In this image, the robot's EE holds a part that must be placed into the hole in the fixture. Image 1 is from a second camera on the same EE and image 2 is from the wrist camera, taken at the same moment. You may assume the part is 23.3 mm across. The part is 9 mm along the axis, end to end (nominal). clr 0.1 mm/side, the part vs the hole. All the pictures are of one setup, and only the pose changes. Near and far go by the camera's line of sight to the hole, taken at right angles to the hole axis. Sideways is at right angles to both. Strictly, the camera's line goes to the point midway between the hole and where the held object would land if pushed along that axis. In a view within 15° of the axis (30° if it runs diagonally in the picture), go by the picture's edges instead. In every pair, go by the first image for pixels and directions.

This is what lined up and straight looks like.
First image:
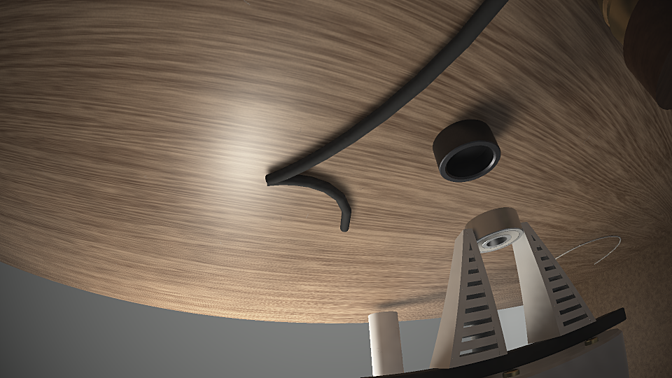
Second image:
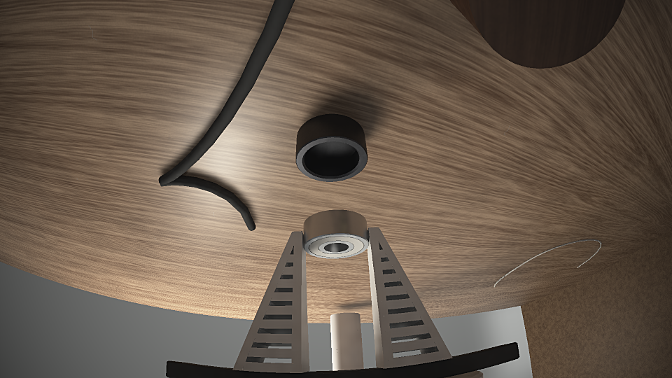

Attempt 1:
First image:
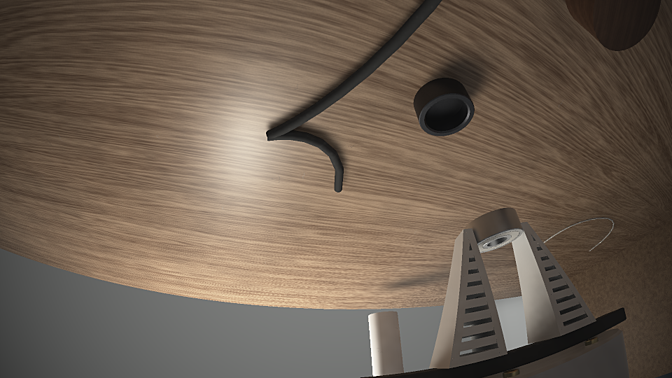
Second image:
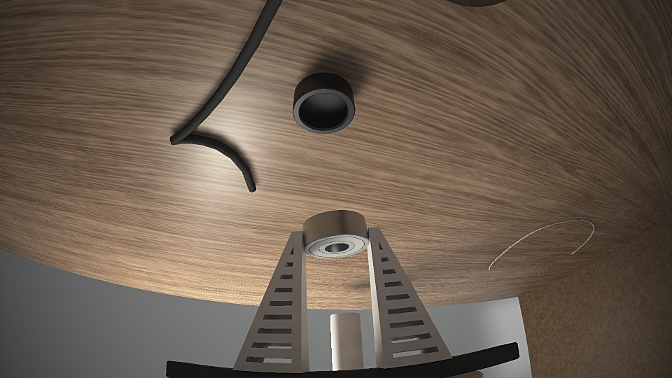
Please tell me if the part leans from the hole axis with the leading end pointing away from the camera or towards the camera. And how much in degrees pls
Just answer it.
towards, 3°
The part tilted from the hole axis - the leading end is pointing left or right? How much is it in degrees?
left, 3°
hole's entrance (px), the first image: (447,116)
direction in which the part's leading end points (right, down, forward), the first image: [-0.12, -0.84, 0.53]

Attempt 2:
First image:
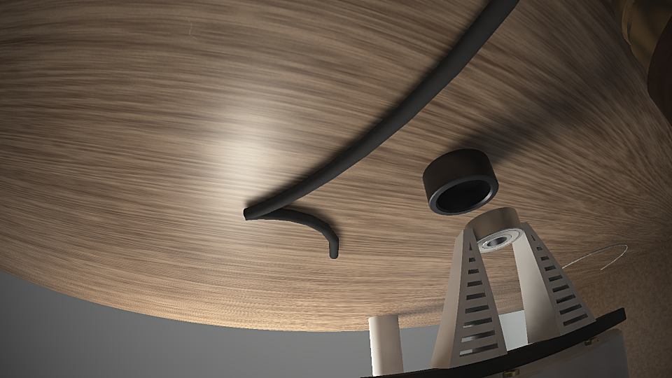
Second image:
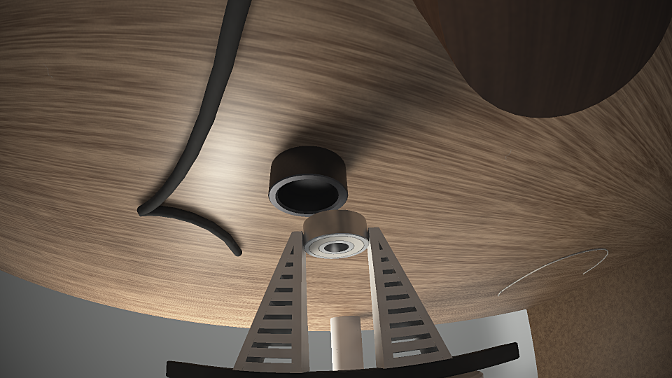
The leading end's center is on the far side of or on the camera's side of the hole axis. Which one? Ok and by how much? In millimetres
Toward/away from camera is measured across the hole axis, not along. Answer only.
far side, 6.5 mm
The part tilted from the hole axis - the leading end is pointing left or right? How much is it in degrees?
left, 1°
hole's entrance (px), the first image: (464,197)
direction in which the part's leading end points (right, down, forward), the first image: [-0.07, -0.83, 0.55]
